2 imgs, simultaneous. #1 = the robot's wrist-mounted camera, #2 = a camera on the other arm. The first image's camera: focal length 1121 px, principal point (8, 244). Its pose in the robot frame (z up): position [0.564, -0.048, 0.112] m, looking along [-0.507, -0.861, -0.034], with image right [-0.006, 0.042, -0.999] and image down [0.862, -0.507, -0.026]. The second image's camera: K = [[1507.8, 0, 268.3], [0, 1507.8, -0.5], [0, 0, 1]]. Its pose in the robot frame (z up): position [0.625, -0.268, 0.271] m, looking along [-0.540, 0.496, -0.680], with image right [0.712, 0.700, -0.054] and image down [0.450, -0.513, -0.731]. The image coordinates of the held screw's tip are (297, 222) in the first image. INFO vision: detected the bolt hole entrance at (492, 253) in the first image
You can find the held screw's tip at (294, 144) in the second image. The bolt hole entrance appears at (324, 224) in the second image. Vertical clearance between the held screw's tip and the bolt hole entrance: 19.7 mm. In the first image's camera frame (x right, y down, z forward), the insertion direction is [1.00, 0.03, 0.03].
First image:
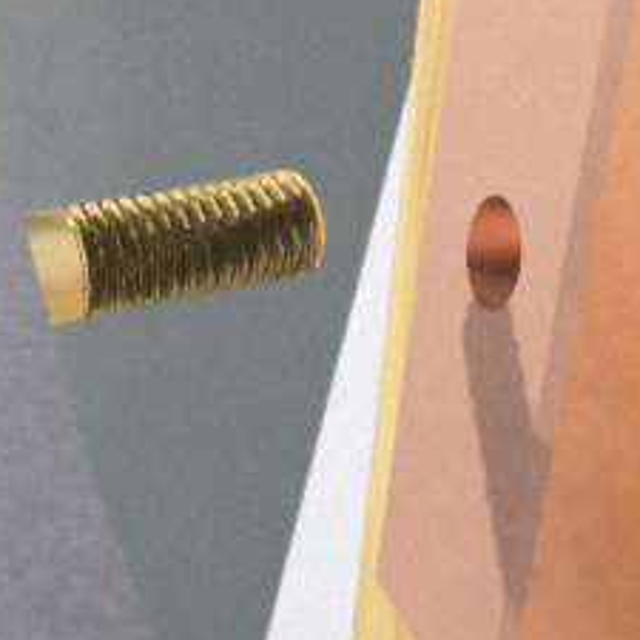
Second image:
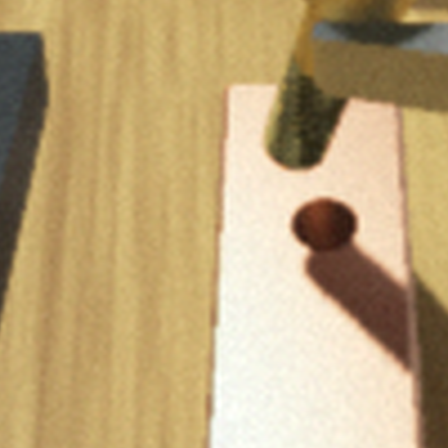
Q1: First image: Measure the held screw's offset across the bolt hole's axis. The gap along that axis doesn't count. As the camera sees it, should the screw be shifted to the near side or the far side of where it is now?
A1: the near side
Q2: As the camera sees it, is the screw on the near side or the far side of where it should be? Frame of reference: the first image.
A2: the far side
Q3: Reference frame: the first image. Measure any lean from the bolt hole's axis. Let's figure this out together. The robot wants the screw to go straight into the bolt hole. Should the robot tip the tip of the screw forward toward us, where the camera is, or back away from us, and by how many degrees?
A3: Forward toward us, 12 degrees.
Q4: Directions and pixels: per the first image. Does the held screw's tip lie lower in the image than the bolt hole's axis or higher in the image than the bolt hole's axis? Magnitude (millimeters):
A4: Higher, 2.7 mm
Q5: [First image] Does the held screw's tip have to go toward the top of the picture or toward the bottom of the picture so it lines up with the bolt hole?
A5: Down
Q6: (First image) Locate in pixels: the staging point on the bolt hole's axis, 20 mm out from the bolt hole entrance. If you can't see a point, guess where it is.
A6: (305, 248)
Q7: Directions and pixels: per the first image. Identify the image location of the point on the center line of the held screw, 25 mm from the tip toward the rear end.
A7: (80, 261)
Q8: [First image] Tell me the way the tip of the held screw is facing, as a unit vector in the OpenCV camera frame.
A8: [0.96, -0.17, 0.23]
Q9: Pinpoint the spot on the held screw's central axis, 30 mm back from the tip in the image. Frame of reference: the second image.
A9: (333, 39)
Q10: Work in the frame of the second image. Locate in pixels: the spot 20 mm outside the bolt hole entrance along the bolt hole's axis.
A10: (320, 150)
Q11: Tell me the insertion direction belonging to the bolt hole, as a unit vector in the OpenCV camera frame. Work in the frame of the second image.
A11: [0.05, 0.73, 0.68]
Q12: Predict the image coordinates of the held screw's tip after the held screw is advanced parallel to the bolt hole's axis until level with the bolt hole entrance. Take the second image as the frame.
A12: (299, 217)
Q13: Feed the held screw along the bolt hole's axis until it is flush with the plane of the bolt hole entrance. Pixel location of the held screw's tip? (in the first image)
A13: (476, 227)
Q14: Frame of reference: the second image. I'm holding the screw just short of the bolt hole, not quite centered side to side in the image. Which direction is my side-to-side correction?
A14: Rightward.
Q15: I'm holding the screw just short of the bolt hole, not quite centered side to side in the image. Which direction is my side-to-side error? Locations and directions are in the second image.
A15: Leftward.
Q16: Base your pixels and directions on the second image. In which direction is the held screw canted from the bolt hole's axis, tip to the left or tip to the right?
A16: Left
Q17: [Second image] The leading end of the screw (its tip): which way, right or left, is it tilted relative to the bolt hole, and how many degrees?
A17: Left, 14°
